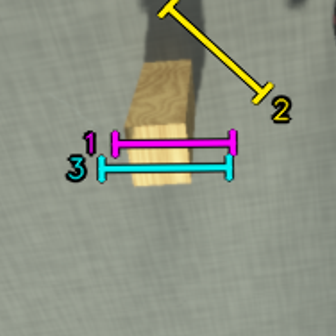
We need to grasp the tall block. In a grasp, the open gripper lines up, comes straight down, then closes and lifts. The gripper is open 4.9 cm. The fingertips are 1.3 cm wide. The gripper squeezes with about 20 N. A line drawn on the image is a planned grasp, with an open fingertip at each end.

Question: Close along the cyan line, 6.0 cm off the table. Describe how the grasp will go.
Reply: It's held firmly, and lifts cleanly.
